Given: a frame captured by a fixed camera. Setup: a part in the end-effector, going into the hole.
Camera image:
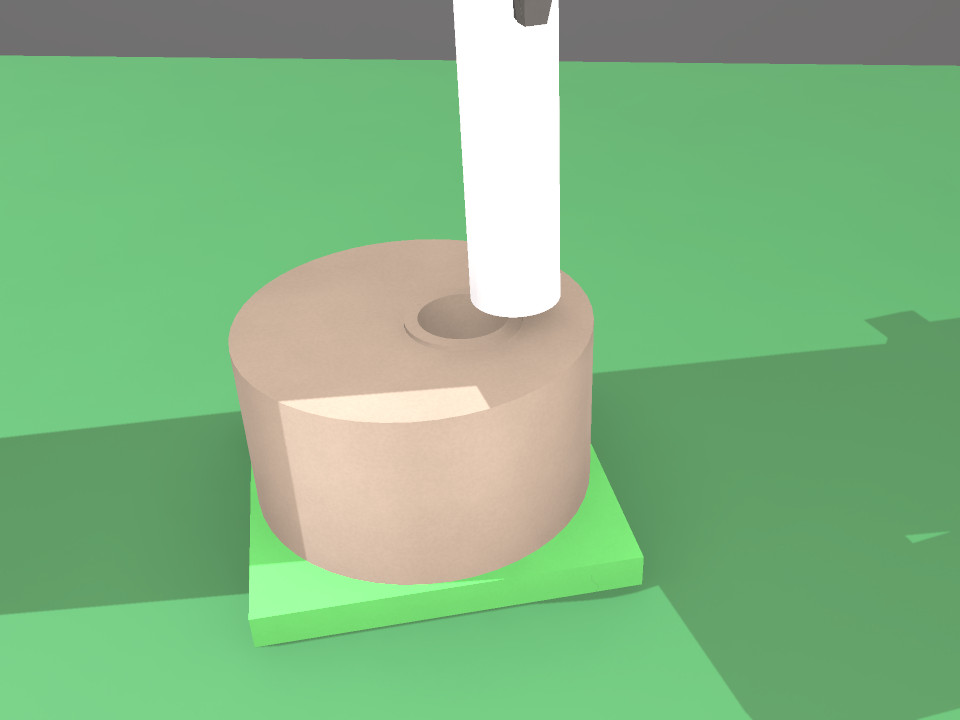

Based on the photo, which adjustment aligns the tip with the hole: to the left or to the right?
Left

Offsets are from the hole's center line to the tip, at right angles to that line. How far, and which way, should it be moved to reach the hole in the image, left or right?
13 mm left

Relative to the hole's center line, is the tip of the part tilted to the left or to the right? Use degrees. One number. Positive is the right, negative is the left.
1

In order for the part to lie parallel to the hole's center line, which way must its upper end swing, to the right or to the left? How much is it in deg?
Right, 1°

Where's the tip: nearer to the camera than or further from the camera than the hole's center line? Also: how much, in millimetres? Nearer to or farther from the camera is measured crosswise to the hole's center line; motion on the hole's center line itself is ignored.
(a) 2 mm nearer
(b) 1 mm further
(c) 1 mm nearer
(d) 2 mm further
d

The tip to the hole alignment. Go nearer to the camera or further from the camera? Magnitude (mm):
Nearer, 2 mm

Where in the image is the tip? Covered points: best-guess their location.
(515, 295)

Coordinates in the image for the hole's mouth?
(463, 315)

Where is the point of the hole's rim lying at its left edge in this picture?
(417, 317)

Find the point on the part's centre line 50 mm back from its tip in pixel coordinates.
(508, 88)

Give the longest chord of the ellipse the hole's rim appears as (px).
91 px

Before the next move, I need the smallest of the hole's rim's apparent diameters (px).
45 px

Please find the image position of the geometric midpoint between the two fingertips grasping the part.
(506, 6)

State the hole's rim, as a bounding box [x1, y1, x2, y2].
[417, 294, 508, 338]

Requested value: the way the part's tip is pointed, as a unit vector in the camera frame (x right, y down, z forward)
[0.05, 0.85, 0.53]

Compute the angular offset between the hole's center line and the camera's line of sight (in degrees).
60°

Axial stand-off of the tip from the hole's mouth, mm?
4 mm

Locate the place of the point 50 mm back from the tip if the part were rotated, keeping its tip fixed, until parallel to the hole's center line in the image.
(510, 88)

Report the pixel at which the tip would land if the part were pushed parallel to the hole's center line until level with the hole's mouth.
(515, 310)
